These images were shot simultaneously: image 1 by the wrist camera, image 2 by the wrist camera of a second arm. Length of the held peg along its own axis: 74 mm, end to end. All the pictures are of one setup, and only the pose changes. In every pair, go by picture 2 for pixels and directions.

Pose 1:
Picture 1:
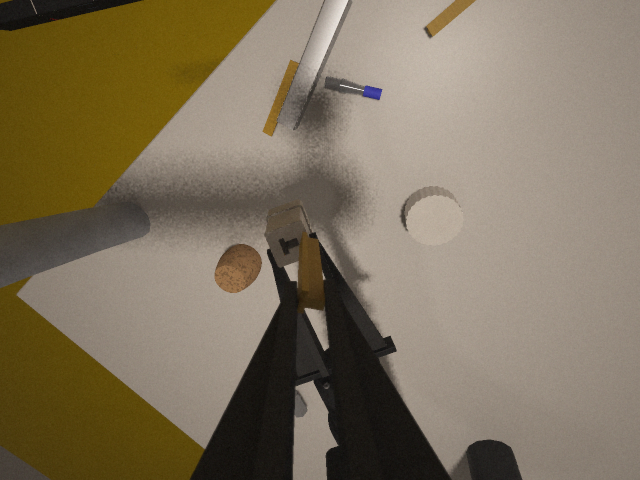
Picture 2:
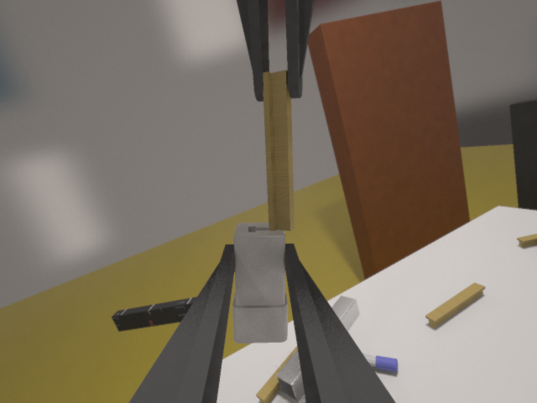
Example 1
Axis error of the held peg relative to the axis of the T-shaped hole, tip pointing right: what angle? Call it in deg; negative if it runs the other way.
+2
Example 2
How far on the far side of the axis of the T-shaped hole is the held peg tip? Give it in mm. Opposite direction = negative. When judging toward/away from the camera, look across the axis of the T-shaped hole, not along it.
-1.5
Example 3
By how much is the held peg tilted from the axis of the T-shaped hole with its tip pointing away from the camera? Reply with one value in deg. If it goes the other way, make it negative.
0
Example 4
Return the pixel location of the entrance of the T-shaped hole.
(259, 228)

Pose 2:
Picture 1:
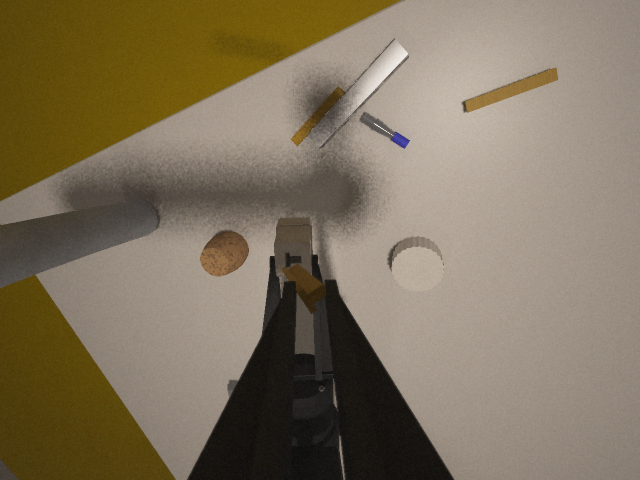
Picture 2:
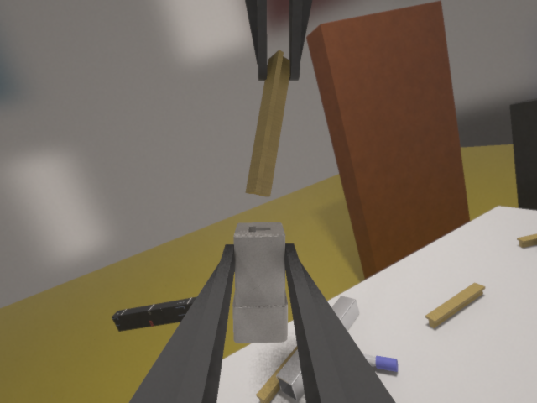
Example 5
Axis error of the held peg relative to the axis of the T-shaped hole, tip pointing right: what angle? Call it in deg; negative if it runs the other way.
-10
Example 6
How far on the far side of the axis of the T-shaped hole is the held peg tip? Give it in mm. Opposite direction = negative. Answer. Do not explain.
0.0
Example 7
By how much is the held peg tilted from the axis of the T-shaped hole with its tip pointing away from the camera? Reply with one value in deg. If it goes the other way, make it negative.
-17
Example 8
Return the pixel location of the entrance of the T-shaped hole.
(259, 228)
